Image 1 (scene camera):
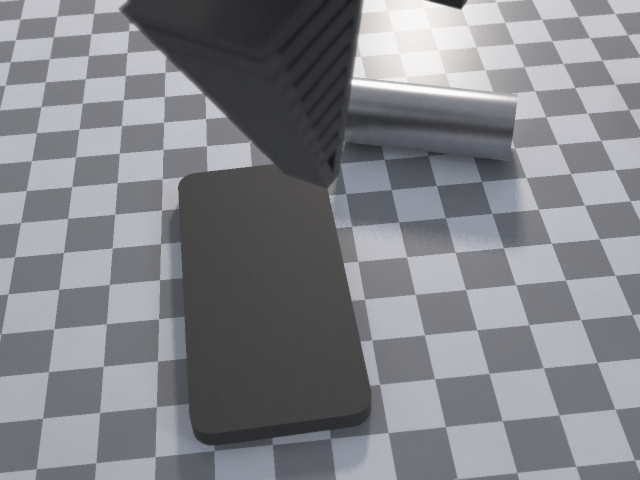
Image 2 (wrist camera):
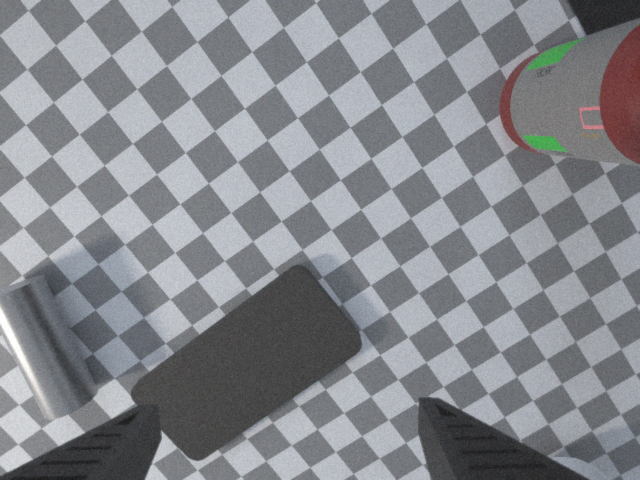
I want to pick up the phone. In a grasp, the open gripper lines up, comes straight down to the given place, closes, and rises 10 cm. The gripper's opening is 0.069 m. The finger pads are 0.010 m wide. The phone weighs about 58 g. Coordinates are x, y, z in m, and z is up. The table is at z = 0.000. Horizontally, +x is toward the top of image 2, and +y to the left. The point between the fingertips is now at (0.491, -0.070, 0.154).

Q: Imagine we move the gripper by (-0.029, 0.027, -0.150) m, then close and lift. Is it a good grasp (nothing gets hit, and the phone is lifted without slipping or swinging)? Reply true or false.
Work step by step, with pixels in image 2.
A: Open fingertips: (201, 308) and (317, 304)
Their height above the table: 0.004 m
Way in: a finger hits the phone at (325, 315).
Answer: false

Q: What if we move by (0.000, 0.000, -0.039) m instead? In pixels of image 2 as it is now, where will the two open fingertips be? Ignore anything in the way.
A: (197, 352) and (394, 346)

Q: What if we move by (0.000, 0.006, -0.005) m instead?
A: (143, 409) and (391, 402)
